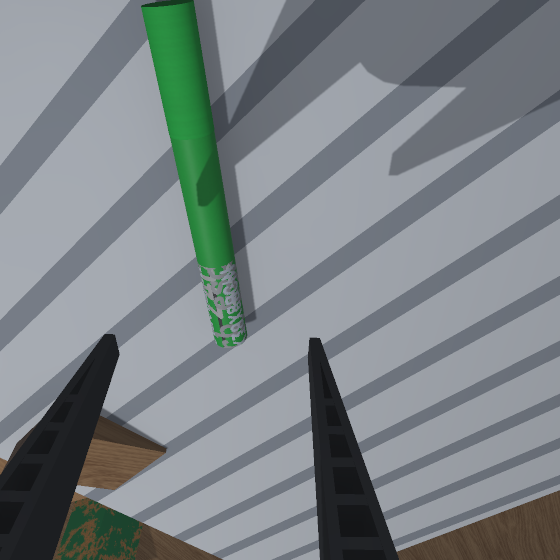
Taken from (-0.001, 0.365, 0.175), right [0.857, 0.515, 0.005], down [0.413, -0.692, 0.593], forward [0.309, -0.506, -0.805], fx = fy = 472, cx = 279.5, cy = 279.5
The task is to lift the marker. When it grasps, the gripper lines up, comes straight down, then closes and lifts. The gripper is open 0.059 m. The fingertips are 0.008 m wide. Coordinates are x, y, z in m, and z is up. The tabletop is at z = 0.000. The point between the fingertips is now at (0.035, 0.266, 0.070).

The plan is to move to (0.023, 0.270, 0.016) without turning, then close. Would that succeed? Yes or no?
No

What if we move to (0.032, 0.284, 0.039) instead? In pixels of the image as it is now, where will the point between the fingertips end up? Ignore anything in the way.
(239, 246)

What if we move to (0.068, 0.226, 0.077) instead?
(244, 462)

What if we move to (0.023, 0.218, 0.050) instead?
(137, 375)

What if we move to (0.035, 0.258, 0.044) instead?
(211, 309)
